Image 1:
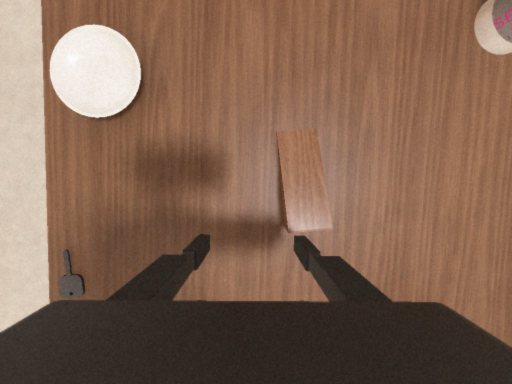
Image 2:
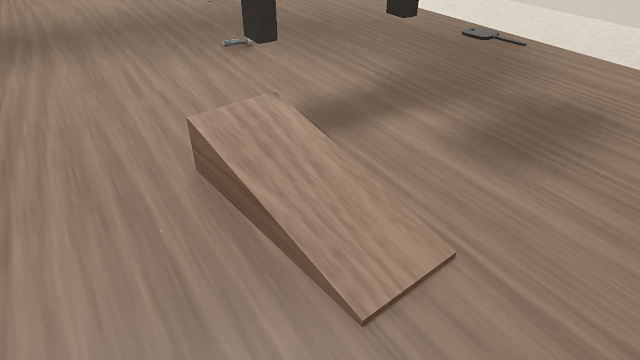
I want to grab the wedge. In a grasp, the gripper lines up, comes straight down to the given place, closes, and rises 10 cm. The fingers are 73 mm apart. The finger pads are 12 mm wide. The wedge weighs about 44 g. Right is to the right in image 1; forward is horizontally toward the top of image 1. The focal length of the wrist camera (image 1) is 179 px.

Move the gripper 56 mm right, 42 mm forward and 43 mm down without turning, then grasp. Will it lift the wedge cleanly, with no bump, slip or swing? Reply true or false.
true
